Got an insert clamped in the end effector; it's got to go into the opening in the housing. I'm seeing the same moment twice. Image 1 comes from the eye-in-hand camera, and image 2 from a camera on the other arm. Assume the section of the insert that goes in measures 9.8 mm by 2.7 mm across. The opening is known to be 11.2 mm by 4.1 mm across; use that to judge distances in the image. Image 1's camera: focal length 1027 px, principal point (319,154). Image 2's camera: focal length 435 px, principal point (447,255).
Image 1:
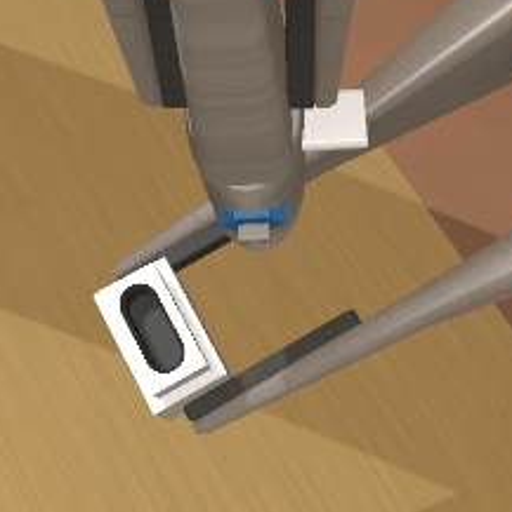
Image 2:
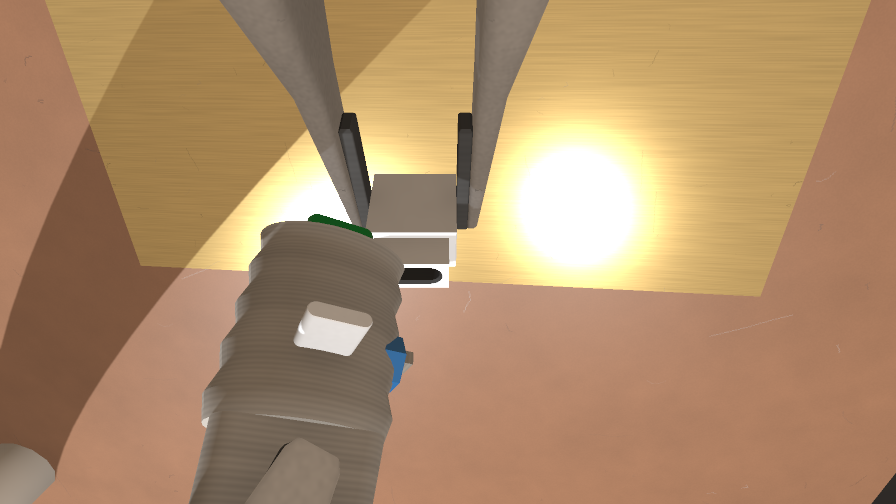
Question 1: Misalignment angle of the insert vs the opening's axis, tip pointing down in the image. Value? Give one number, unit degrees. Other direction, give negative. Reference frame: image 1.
0

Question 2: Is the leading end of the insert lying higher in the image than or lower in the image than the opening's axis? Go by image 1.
Higher

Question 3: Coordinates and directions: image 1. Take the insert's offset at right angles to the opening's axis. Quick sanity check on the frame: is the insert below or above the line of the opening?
Above

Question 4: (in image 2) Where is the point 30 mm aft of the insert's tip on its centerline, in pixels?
(298,434)

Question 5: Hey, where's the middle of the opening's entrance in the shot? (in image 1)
(151,327)

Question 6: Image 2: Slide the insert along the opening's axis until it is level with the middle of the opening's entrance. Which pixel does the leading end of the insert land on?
(347,199)

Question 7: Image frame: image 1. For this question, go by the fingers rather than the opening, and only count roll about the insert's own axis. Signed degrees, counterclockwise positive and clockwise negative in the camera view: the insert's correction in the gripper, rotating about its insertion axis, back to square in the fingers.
-4°

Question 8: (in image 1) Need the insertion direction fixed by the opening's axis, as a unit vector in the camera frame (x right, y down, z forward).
[-0.01, 0.29, 0.96]

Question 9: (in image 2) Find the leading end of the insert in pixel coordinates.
(341,226)

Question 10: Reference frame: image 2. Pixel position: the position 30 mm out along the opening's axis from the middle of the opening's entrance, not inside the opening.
(400,436)

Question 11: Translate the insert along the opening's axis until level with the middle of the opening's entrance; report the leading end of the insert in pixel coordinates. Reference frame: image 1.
(260,192)

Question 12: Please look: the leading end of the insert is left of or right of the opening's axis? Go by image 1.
Right

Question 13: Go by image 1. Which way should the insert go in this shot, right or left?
It should go left.

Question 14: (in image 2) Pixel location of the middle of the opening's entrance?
(410,276)

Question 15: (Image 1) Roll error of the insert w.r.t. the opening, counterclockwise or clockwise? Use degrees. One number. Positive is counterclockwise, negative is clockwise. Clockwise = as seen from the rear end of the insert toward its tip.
-26

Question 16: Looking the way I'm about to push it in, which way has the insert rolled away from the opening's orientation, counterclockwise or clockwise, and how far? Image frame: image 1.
Clockwise, 26°.

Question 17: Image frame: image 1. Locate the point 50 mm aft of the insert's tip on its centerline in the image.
(226,12)

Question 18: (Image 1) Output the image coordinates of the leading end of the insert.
(258,180)

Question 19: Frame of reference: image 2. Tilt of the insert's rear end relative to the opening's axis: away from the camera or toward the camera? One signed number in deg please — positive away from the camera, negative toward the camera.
0

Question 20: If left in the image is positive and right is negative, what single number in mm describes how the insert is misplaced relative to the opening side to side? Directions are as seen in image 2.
+13 mm

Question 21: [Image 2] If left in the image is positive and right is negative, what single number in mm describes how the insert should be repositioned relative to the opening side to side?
-13 mm
